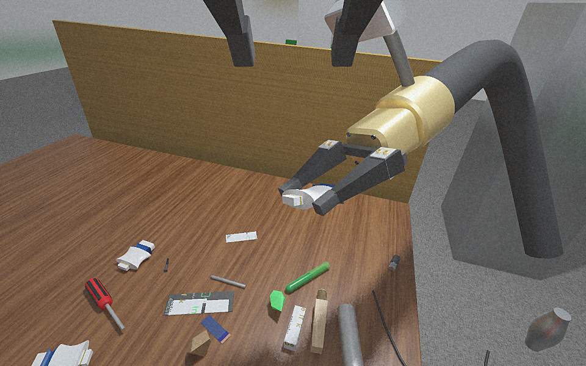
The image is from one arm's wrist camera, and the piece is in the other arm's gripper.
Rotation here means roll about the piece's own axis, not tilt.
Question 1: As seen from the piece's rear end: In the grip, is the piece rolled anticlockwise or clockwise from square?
Clockwise
